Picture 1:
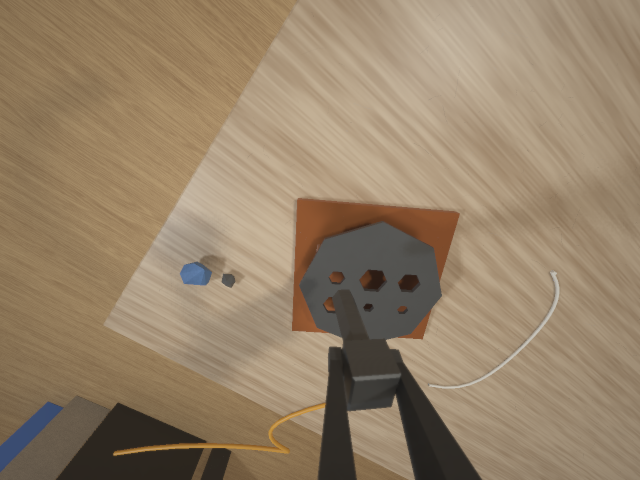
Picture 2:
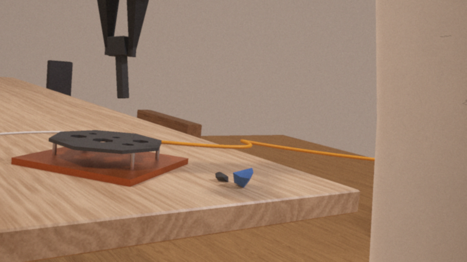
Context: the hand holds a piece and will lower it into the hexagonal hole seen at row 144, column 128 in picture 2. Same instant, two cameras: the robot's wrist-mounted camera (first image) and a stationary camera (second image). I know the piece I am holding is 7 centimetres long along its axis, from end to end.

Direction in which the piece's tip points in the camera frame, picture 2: [0.03, 1.00, 0.07]
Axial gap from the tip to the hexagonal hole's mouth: 56.3 mm
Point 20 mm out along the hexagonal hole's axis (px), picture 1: (337, 290)
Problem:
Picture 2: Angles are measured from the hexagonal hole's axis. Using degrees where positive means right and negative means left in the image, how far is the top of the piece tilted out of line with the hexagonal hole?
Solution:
-7°
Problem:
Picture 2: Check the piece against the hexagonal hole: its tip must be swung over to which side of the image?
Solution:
Left
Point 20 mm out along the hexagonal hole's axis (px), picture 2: (129, 127)
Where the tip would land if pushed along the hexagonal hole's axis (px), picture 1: (339, 260)
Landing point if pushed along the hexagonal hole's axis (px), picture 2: (119, 146)
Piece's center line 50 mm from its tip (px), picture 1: (361, 356)
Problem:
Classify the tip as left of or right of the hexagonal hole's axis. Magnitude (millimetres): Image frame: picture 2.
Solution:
Left, 9.3 mm
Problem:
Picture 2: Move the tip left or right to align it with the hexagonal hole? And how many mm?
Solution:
Right, 9.3 mm
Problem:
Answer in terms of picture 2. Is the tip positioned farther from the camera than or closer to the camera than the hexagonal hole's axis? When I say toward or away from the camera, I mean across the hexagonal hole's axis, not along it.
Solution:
Closer
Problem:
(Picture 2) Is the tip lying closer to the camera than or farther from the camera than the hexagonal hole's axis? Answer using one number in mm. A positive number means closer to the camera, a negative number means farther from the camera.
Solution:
+16.4
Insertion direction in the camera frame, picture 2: [-0.10, 0.99, 0.14]
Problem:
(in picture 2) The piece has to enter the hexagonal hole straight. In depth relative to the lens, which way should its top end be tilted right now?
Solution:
Toward the lens
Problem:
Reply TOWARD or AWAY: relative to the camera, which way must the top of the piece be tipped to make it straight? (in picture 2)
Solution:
TOWARD
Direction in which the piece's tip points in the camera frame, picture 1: [-0.15, -0.40, 0.91]
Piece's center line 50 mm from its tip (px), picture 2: (121, 54)
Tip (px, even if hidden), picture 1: (342, 297)
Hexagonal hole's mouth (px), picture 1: (336, 278)
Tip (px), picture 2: (123, 98)
